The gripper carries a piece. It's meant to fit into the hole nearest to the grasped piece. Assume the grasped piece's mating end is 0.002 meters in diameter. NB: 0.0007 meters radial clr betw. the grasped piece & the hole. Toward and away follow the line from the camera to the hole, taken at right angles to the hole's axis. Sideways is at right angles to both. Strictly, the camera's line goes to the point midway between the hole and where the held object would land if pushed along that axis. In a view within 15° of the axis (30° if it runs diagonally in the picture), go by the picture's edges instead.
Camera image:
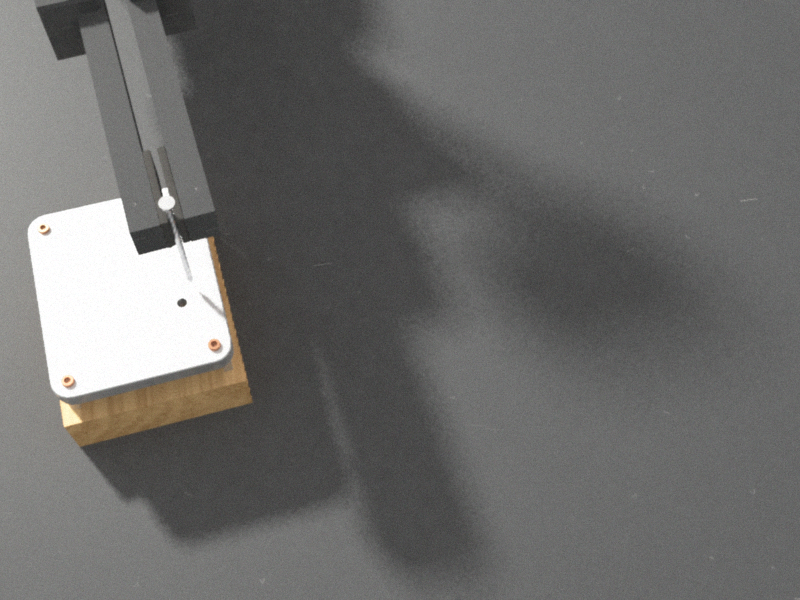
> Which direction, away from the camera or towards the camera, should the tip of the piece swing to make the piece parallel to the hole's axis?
Towards

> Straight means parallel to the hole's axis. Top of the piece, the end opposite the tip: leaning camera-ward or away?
Camera-ward

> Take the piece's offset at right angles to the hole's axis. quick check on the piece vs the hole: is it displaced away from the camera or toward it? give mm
away from the camera, 4.7 mm

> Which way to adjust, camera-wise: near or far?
Near.

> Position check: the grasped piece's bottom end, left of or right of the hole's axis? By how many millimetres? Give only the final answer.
Right, 4.9 mm

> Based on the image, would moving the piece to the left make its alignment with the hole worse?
No

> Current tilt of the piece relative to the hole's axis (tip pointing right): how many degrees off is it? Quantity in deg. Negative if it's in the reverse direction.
-1
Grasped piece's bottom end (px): (191, 282)
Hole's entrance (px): (182, 302)
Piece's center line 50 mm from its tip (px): (167, 204)
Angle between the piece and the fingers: 92°
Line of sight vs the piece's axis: 27°
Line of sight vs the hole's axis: 28°
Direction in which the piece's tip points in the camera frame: [-0.04, 0.42, 0.91]
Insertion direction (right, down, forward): [-0.02, 0.44, 0.90]
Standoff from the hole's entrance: 2.1 mm
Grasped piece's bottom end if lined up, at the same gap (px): (180, 299)
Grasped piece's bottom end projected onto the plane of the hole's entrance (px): (192, 285)
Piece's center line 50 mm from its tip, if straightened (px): (163, 200)
